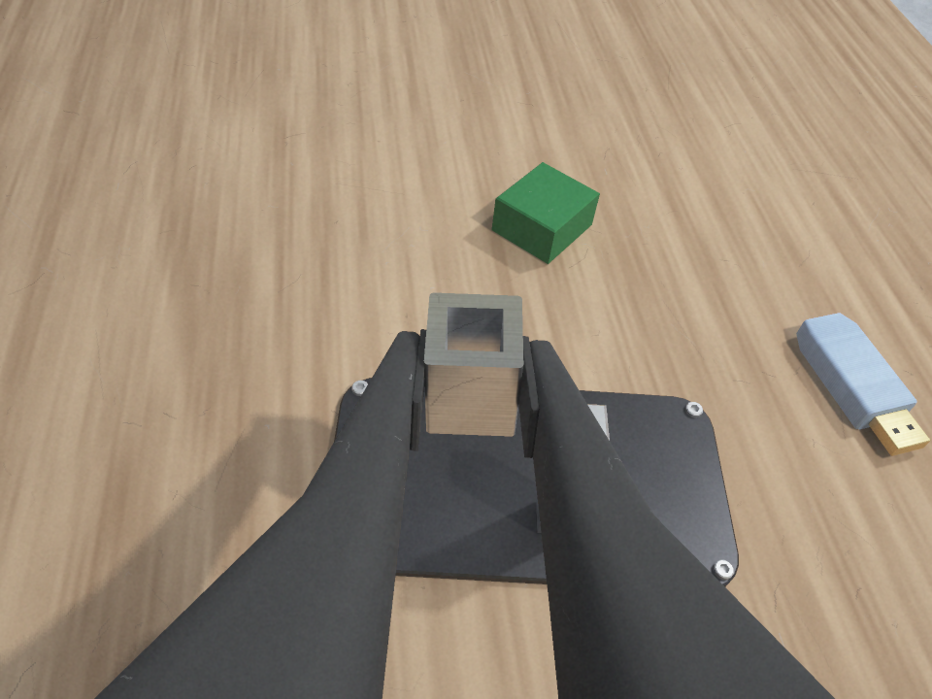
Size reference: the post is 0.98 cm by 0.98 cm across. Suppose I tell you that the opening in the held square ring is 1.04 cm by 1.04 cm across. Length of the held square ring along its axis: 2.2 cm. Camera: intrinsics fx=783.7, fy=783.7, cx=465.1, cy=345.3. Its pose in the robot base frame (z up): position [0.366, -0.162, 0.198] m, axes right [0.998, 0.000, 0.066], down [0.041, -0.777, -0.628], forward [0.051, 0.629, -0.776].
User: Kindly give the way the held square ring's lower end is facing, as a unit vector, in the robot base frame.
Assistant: [0.05, -0.02, -1.00]
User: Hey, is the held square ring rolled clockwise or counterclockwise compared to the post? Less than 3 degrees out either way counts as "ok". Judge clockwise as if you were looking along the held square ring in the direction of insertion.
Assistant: ok
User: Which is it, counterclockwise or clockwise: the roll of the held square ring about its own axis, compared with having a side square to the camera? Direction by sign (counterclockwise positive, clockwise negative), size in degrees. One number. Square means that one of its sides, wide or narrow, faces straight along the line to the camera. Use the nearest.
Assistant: +1
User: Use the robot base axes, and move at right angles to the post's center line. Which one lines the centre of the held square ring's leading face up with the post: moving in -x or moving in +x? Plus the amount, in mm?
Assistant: +x, 27.4 mm
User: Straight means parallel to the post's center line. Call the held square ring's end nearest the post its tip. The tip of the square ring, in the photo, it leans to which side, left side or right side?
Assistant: right
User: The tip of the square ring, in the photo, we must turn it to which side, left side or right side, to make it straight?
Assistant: left
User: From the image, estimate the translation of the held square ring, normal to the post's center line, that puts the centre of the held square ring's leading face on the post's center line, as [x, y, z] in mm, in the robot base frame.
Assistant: [27.4, 7.1, 0.0]
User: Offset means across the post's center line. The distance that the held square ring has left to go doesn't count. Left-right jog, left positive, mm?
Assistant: -24.9 mm
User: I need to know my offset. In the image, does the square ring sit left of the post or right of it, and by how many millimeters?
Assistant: Left of it, 24.9 mm
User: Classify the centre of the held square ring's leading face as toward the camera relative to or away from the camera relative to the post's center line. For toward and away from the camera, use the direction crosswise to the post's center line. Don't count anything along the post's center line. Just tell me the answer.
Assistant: Toward
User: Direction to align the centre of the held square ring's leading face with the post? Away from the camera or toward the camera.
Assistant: Away
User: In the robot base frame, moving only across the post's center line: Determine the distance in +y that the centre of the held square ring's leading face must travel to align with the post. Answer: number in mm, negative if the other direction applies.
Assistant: +7.1
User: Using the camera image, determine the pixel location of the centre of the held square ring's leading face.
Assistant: (471, 399)
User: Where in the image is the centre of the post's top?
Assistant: (587, 419)
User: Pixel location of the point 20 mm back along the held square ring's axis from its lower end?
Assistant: (474, 335)
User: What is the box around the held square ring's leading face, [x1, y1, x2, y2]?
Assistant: [425, 364, 515, 437]
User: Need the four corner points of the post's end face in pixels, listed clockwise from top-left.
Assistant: (568, 403), (603, 405), (606, 436), (570, 433)
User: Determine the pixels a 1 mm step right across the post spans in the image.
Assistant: 4.5
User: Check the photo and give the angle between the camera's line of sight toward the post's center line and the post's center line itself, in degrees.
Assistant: 36 degrees
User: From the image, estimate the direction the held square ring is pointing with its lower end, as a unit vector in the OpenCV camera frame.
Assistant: [-0.02, 0.64, 0.76]
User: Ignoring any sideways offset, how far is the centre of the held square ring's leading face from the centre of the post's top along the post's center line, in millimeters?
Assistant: 16.2 mm
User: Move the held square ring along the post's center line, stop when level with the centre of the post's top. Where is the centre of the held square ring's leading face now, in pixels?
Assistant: (466, 442)
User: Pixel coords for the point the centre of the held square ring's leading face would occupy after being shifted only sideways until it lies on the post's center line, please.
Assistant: (601, 377)
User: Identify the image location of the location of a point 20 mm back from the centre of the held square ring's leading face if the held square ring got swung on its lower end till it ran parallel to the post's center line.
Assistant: (479, 336)
